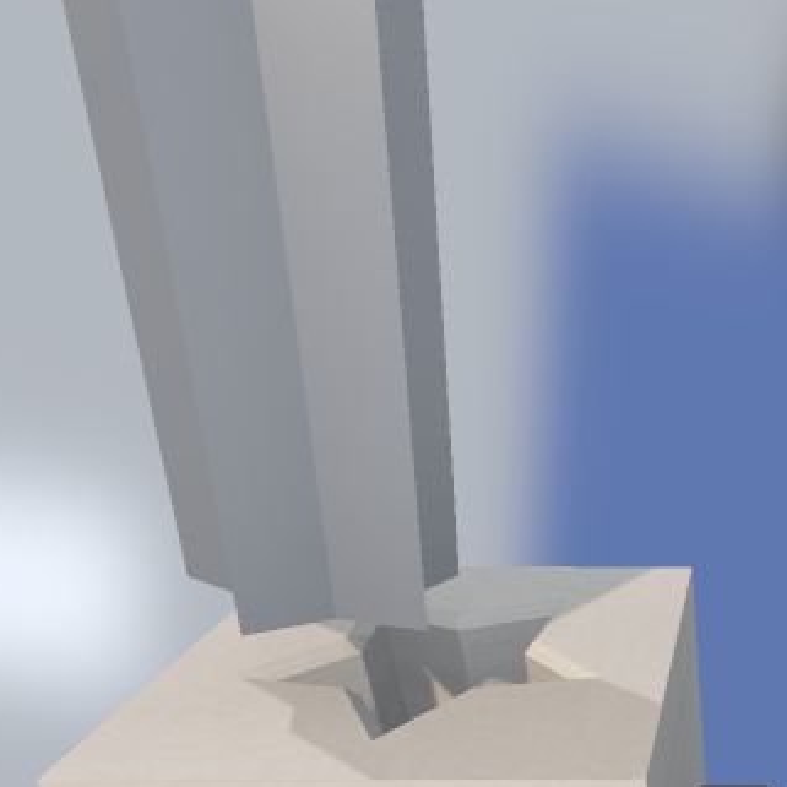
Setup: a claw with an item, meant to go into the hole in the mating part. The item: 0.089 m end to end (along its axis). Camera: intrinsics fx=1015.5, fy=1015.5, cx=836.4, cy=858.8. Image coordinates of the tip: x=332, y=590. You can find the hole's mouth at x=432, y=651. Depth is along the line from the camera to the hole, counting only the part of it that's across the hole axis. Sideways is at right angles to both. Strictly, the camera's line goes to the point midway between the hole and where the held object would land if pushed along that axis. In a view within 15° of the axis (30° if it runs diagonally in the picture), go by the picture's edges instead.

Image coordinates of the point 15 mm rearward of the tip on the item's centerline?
x=300, y=355
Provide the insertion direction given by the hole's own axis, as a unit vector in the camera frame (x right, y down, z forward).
[-0.02, 0.81, 0.58]
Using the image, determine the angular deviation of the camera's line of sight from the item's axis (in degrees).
69
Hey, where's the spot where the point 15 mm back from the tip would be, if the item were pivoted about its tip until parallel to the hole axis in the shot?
x=266, y=353
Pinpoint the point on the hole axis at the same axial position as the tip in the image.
x=418, y=587
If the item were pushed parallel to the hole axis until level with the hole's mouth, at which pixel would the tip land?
x=349, y=655
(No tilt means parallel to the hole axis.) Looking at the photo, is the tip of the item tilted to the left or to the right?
To the left.
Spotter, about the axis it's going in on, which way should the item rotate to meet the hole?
Counterclockwise
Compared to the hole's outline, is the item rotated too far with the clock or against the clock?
with
